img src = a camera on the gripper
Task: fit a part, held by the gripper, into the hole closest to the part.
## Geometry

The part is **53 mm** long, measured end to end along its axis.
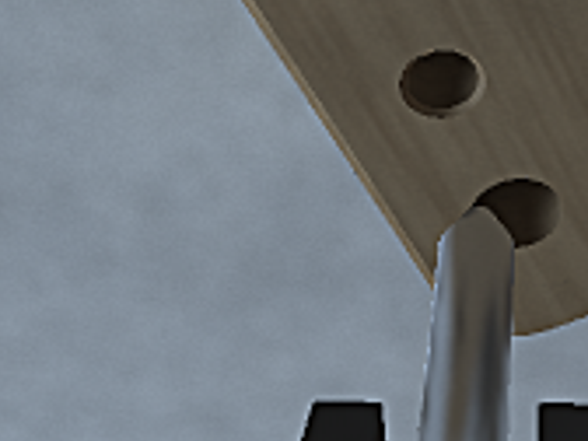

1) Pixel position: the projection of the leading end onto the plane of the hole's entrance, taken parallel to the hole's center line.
(463, 82)
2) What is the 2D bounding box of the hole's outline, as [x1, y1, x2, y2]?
[406, 54, 479, 112]
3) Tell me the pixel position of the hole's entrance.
(443, 84)
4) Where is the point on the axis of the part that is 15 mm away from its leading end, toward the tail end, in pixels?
(471, 322)
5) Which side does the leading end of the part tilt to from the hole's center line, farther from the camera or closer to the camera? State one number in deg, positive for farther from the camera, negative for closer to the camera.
1
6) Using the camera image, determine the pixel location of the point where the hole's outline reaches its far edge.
(446, 112)
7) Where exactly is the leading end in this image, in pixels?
(479, 216)
